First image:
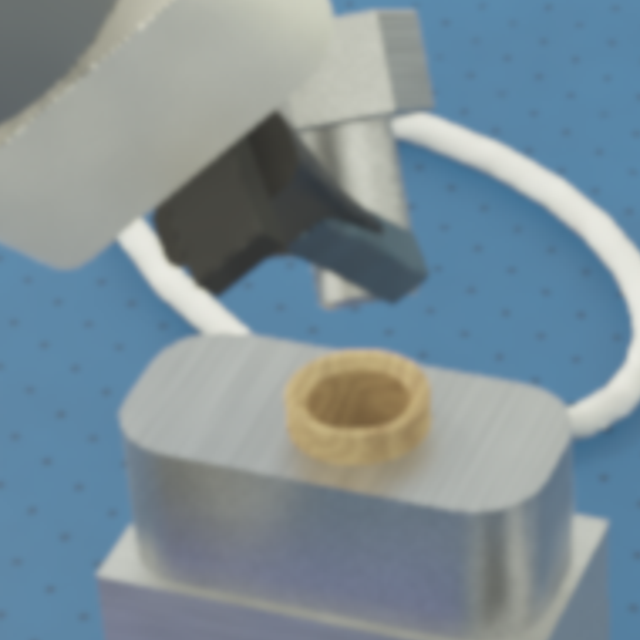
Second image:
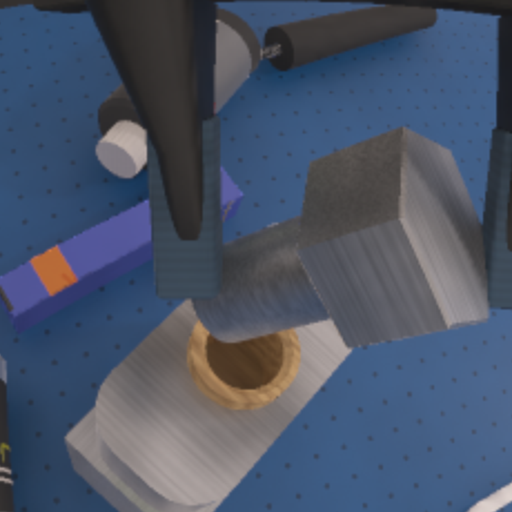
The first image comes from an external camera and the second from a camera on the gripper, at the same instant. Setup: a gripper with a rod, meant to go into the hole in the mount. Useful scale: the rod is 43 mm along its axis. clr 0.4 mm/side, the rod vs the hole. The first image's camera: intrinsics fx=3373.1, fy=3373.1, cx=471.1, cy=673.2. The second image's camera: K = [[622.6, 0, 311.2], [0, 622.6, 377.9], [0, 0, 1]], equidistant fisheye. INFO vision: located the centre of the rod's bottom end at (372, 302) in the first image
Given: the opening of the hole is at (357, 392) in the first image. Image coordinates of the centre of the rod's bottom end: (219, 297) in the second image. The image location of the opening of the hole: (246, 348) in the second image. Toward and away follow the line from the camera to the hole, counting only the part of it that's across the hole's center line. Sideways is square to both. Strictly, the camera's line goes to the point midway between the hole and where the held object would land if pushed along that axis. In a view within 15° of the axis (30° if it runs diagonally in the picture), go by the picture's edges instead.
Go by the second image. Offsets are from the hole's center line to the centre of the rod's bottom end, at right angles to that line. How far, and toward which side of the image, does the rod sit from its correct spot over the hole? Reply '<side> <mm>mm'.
left 10mm
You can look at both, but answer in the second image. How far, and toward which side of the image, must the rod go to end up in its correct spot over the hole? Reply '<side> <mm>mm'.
right 10mm
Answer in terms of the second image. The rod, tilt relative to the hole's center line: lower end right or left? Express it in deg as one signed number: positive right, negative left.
-32
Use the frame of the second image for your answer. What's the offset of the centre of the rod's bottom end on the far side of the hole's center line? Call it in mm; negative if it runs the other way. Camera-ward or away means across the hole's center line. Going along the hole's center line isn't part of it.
-5
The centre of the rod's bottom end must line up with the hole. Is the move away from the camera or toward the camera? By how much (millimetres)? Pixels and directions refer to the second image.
away, 5 mm
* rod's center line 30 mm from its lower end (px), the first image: (335, 111)
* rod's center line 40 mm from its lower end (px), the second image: (430, 233)
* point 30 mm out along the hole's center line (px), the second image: (288, 290)
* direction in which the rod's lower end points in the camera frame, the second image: [-0.81, 0.15, 0.57]
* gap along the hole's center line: 25 mm
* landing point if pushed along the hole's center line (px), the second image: (197, 344)
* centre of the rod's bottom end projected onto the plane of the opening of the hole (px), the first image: (379, 428)
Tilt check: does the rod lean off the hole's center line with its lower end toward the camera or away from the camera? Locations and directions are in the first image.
toward
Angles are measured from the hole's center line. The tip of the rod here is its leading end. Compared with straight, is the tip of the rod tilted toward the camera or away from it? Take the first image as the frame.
The tip is tilted 34° toward the camera.
